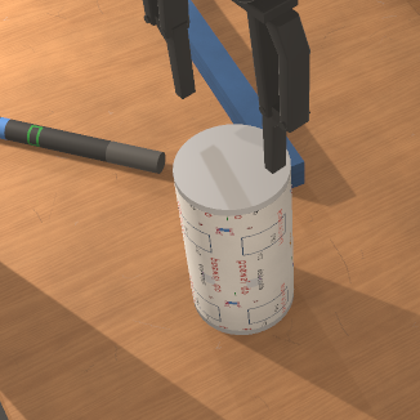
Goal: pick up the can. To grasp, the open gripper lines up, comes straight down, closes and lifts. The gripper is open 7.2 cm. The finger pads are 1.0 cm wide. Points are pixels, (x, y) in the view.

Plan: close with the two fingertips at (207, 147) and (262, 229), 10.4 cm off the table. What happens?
It's held firmly, and lifts cleanly.
